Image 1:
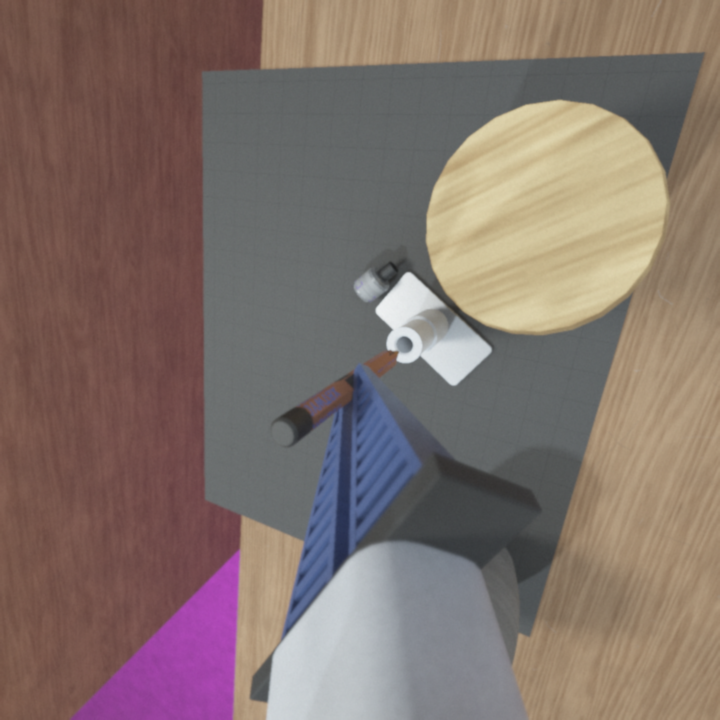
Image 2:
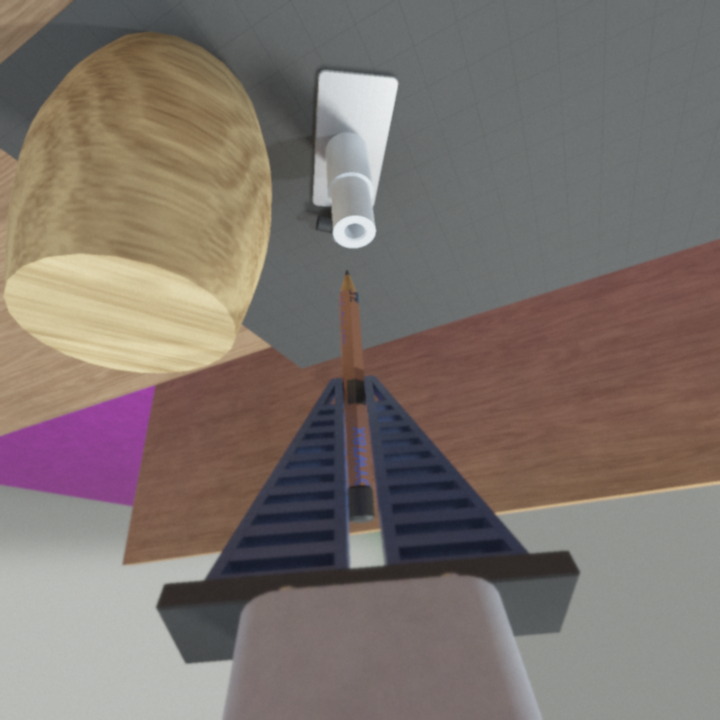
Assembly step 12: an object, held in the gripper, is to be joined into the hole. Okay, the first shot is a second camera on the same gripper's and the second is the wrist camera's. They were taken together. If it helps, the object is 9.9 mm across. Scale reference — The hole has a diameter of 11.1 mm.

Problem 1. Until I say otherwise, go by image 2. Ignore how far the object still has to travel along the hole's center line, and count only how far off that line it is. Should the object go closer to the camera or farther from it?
Farther

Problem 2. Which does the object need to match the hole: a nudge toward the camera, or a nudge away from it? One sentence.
It needs a nudge away from the camera.

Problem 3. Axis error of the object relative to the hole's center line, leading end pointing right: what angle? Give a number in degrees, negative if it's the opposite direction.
1

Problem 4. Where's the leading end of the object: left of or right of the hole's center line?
Left

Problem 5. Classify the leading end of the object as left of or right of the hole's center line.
Left

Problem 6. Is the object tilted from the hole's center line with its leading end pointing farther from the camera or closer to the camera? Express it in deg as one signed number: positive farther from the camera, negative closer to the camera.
0

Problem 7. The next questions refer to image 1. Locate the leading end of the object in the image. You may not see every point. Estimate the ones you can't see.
[398, 351]

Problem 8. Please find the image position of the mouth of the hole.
[404, 345]

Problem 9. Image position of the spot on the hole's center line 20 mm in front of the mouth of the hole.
[393, 352]

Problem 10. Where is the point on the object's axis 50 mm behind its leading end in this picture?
[364, 375]

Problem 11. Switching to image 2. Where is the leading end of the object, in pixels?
[347, 270]

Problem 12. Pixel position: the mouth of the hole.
[354, 232]

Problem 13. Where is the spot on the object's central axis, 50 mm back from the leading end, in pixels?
[352, 358]

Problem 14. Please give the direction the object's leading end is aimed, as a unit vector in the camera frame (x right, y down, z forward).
[-0.05, -0.87, 0.50]

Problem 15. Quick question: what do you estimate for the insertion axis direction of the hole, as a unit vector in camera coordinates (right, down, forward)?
[-0.07, -0.86, 0.50]

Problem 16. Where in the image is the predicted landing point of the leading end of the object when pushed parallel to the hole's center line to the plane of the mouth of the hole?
[343, 228]

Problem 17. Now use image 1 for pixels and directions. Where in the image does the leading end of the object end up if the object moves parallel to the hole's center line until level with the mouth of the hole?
[413, 340]

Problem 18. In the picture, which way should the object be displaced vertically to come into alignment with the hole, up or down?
Down

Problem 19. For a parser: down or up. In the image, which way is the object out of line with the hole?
up
